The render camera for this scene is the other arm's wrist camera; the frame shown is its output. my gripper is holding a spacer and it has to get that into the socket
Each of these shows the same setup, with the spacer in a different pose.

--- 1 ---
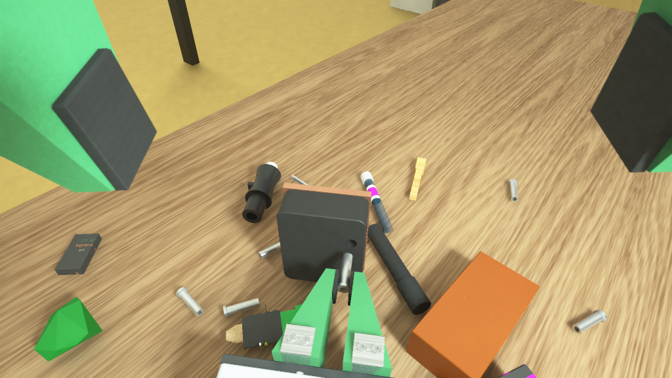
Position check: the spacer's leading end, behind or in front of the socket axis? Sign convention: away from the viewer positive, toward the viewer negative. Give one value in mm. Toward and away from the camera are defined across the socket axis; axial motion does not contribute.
6.0

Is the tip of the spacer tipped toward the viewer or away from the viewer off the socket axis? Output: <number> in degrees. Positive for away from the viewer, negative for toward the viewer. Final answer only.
-3

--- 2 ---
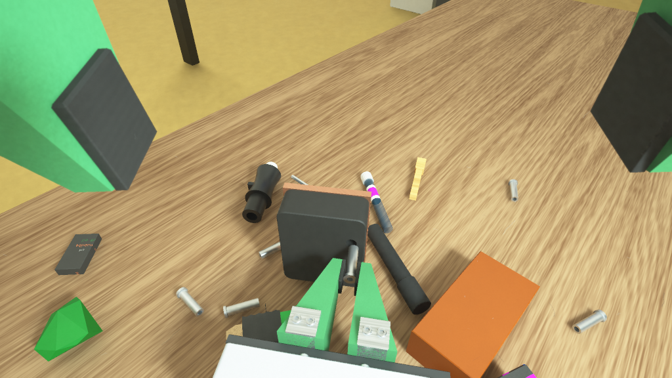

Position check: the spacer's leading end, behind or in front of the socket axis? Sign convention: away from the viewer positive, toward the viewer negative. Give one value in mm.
3.2

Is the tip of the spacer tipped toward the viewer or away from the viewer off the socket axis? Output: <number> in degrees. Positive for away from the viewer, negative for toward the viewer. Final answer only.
0

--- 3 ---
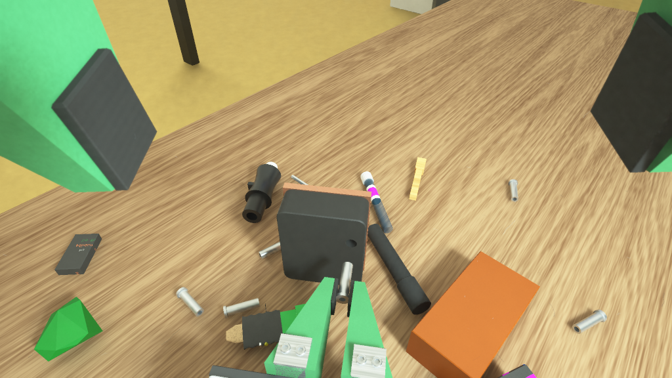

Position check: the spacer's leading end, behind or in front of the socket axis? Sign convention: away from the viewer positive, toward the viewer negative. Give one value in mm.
0.0

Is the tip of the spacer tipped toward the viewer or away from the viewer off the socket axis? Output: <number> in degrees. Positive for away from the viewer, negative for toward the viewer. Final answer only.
0
